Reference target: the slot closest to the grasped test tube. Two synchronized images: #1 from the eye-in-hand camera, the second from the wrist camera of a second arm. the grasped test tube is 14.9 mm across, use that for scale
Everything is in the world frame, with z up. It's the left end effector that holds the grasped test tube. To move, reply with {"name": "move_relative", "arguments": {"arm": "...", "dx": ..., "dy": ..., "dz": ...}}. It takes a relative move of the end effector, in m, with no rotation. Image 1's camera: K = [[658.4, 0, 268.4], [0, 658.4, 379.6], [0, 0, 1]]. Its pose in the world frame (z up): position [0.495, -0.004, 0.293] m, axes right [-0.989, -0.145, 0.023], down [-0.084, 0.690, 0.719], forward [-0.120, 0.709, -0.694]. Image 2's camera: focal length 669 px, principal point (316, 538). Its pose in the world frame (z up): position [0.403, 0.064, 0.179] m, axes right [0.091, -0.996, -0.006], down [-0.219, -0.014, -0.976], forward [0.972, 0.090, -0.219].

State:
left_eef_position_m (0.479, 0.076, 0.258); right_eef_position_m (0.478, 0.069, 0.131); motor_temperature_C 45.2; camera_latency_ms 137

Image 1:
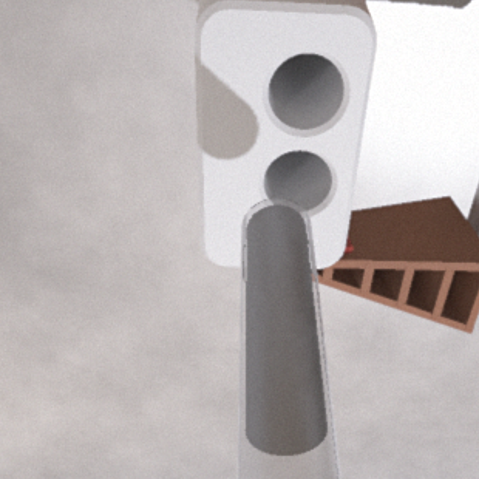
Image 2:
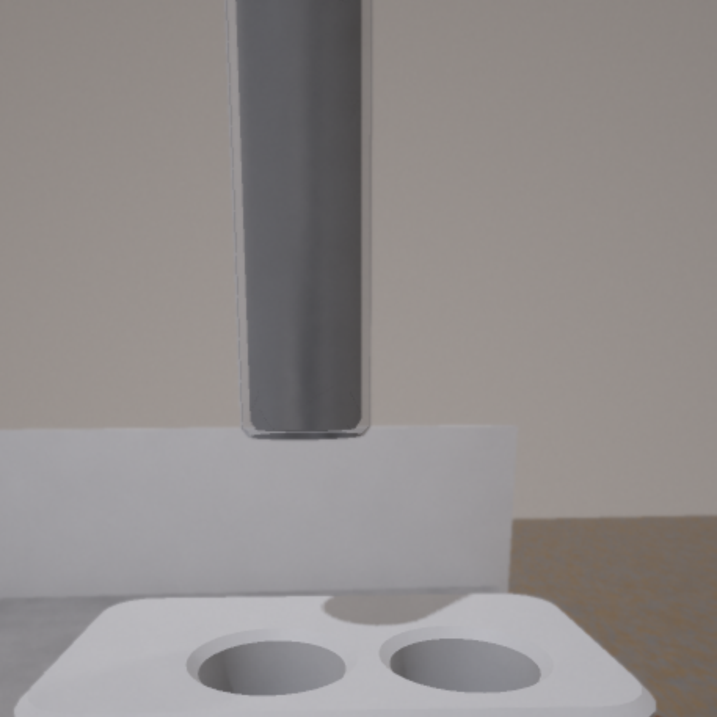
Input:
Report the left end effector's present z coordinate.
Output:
0.258 m
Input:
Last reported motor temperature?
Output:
45.2 C
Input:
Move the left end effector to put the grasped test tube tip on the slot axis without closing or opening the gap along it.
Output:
{"name": "move_relative", "arguments": {"arm": "left", "dx": -0.007, "dy": 0.004, "dz": 0.000}}
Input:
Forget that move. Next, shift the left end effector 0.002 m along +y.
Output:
{"name": "move_relative", "arguments": {"arm": "left", "dx": 0.000, "dy": 0.002, "dz": 0.000}}
